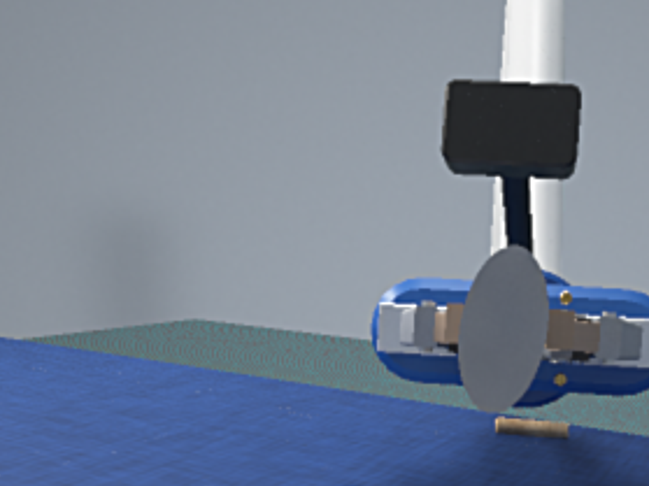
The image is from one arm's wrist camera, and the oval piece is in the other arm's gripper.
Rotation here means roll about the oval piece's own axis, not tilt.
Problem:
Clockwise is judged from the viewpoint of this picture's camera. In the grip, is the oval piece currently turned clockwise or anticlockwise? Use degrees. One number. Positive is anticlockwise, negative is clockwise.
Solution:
-6
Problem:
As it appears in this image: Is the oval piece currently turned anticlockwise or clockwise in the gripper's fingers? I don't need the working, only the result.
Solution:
Clockwise
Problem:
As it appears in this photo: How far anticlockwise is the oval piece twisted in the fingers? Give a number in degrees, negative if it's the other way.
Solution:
-6
